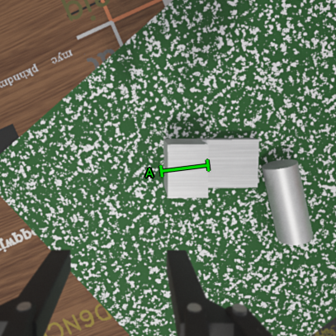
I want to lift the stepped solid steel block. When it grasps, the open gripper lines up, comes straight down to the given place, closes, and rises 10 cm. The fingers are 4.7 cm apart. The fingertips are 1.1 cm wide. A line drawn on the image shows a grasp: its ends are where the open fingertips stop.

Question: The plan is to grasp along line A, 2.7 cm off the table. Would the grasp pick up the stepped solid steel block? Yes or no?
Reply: Yes
